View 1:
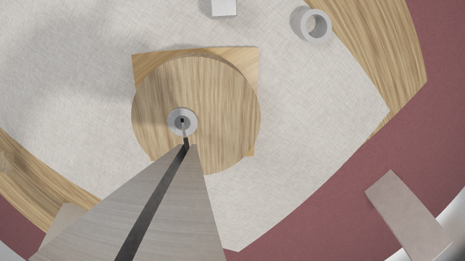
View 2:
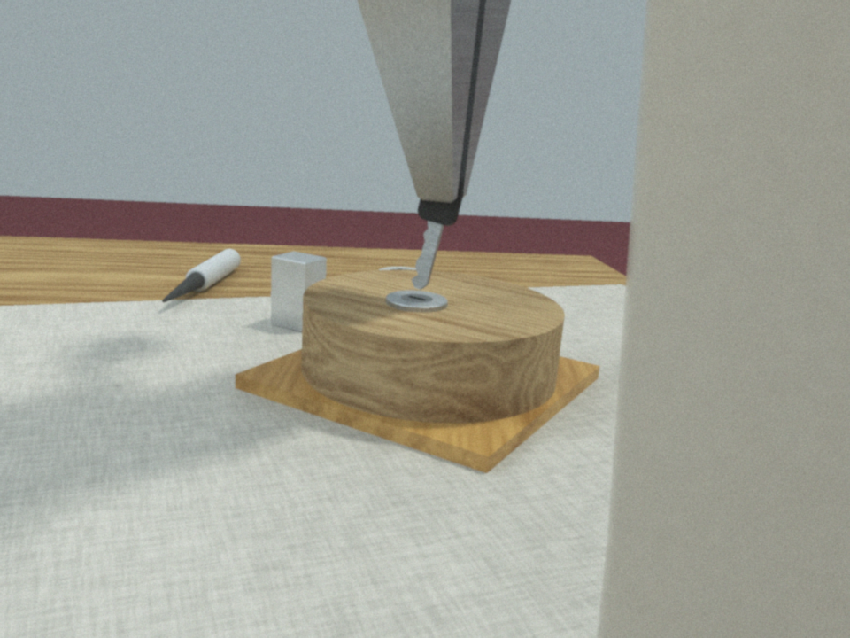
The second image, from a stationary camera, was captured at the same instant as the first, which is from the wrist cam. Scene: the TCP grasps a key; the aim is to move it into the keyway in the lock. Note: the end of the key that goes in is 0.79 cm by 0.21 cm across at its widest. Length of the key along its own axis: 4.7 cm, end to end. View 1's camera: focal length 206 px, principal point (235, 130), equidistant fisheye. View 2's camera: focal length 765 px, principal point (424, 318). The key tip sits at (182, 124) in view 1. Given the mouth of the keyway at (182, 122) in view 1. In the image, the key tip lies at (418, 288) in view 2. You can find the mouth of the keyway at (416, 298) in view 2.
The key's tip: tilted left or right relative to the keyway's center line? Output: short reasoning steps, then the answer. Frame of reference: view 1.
Tip at (182, 124)
30 mm back along its center line: (186, 146)
If it were straight, that would be at (178, 143)
The difference has a component of 9.0 px right
At about 1.42 px/mm, that's 9.0 / 1.42 = 6.3 mm
Its rear end leans asin(6.3 / 30) = 12° that way, so its tip points left
=> Left

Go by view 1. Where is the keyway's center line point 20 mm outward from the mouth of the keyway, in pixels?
(179, 134)

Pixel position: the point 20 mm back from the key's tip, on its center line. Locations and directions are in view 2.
(429, 243)

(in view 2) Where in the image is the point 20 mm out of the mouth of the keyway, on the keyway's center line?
(420, 252)

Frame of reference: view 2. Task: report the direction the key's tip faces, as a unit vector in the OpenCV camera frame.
[-0.25, 0.95, 0.17]

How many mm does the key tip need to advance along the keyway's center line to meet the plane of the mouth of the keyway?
4.1 mm

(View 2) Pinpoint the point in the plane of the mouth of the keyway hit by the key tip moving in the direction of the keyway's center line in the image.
(417, 297)

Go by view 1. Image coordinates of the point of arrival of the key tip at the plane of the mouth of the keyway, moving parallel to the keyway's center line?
(183, 122)

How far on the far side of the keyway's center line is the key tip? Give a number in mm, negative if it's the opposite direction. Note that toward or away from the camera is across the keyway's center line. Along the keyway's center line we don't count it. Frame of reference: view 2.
0.8

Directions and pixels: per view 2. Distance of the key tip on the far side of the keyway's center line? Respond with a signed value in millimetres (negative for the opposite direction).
0.8
